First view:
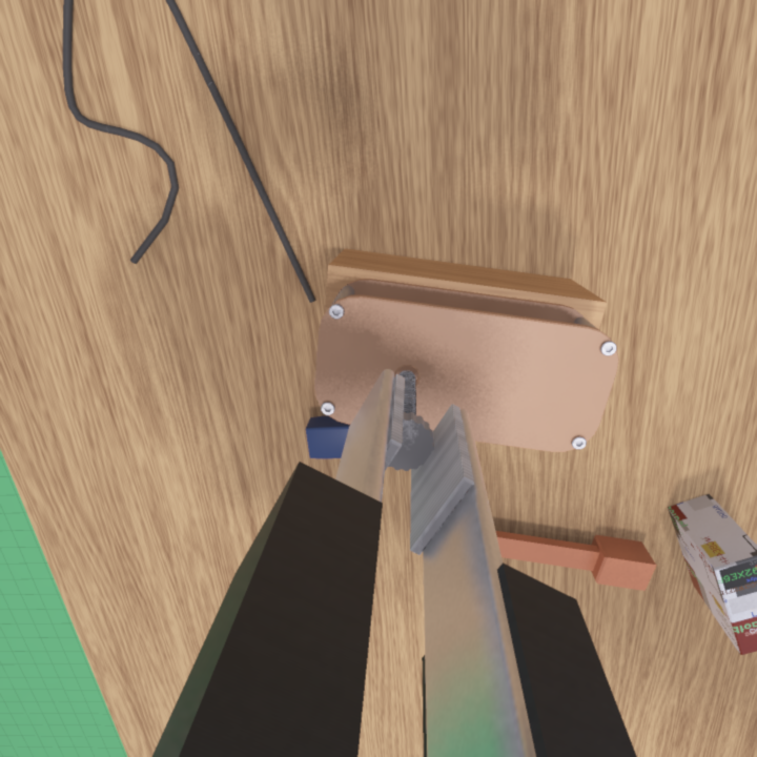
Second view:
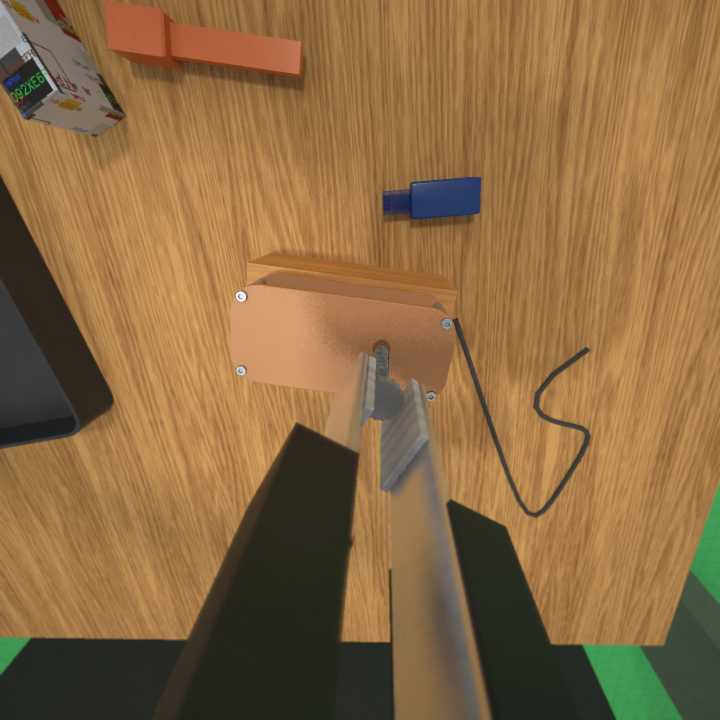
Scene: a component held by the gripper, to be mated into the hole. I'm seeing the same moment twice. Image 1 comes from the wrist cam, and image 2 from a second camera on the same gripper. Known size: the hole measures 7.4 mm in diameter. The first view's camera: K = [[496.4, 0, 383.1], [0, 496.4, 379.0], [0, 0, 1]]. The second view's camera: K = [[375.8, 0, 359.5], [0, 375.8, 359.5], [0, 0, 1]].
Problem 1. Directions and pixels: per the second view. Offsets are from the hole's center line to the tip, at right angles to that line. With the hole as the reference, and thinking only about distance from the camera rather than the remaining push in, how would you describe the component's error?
Further from the camera than the target

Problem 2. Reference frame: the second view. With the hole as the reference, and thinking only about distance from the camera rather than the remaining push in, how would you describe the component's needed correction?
Closer to the camera
